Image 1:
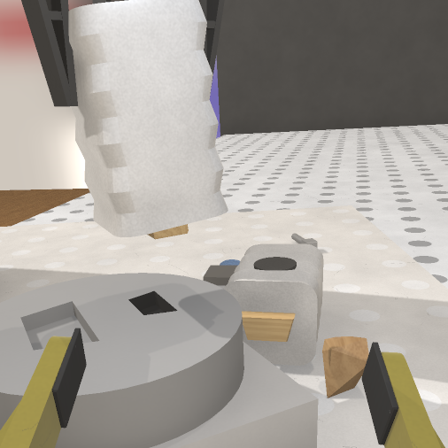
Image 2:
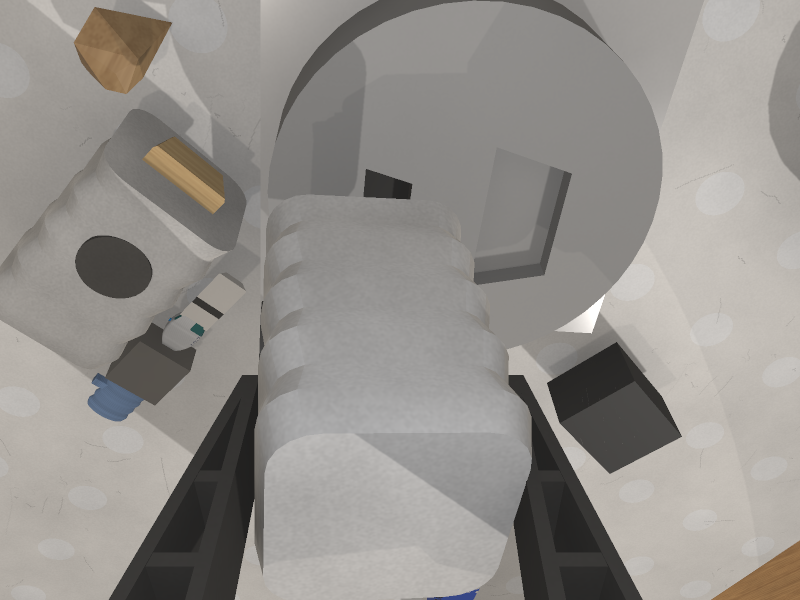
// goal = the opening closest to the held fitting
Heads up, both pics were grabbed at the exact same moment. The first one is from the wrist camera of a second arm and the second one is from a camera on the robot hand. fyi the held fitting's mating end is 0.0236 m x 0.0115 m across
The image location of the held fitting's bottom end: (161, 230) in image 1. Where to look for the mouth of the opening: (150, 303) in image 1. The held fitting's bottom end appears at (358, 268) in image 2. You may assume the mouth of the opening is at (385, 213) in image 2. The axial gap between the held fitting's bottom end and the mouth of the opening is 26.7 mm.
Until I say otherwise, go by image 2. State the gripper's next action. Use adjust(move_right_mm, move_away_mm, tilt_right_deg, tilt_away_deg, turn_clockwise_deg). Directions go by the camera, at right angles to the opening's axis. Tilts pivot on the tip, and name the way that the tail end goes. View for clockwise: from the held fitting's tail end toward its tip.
adjust(6.8, 1.1, -4, -1, 0)
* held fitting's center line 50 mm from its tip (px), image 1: (134, 77)
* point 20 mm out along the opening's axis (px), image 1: (144, 252)
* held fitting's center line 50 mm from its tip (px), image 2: (380, 432)
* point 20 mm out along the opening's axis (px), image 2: (387, 255)
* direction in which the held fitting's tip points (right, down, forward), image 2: [-0.12, -0.59, 0.80]
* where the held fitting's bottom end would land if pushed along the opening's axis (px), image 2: (358, 210)
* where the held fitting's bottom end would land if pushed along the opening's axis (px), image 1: (168, 299)
